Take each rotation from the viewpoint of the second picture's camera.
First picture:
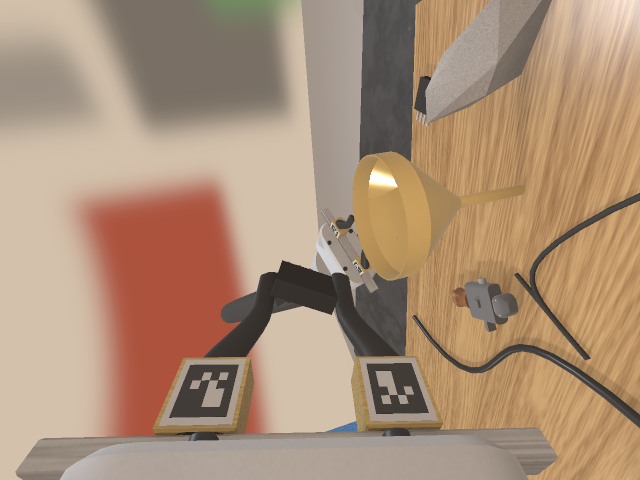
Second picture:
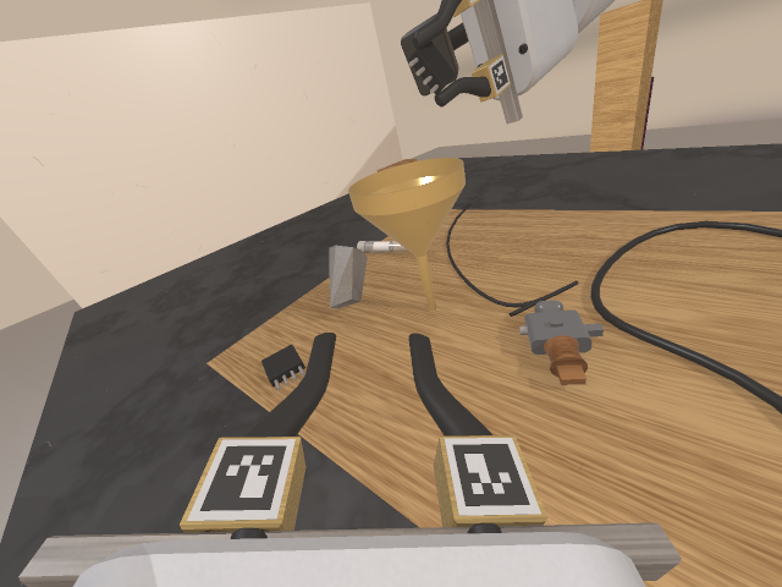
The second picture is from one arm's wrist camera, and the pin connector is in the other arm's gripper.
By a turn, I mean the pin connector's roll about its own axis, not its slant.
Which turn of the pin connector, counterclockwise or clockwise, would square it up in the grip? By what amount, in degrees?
clockwise, 18°
